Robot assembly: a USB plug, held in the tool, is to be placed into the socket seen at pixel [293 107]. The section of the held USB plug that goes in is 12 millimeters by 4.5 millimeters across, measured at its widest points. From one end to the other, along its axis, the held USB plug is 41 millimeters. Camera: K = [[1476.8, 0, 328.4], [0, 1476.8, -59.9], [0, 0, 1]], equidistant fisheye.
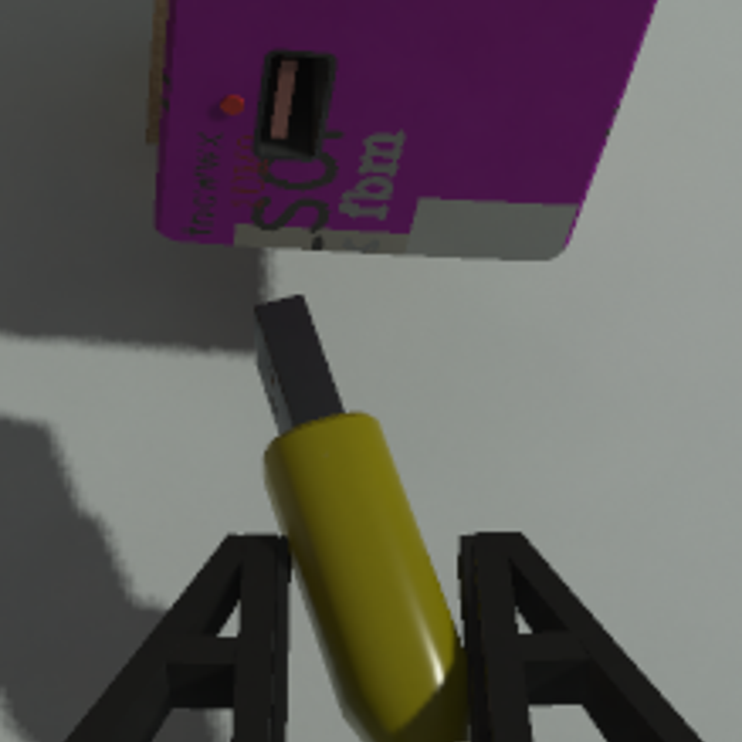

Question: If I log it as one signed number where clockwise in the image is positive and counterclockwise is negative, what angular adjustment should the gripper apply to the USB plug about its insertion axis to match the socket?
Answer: 7°
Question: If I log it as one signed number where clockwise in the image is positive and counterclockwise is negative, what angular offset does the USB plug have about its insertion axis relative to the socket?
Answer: -7°
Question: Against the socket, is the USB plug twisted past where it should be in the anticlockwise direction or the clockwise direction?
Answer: anticlockwise
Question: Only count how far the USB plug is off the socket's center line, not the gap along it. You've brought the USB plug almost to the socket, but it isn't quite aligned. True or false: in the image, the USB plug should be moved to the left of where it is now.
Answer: False
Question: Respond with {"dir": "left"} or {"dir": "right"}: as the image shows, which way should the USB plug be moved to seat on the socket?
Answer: {"dir": "right"}
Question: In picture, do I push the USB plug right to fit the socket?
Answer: Yes
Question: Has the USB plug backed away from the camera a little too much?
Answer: Yes
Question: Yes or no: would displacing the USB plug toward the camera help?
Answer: Yes
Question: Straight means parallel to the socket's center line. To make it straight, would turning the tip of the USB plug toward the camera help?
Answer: No
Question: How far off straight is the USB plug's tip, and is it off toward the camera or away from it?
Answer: 10°, toward the camera
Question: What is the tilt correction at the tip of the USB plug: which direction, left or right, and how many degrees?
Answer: Right, 17°
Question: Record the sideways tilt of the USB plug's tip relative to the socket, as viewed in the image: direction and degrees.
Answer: Left, 17°
